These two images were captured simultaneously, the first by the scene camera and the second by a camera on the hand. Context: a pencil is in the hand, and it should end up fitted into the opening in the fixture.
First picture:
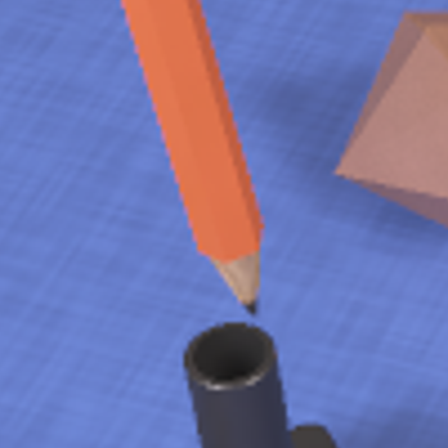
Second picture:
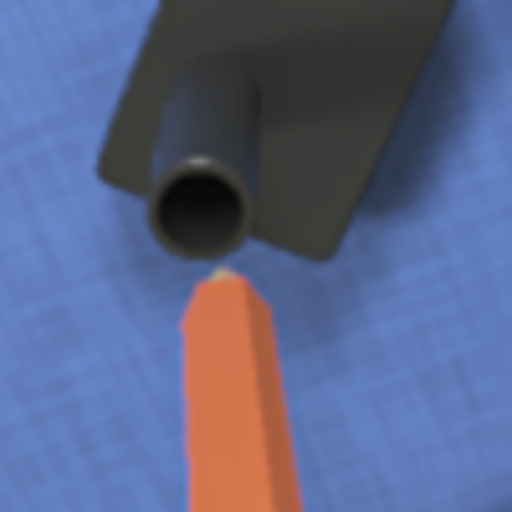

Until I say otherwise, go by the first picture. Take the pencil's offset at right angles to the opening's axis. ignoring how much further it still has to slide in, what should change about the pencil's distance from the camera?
make it closer
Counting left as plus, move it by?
5 mm
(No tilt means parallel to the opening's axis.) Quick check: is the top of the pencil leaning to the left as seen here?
Yes.
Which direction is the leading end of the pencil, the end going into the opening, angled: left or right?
right
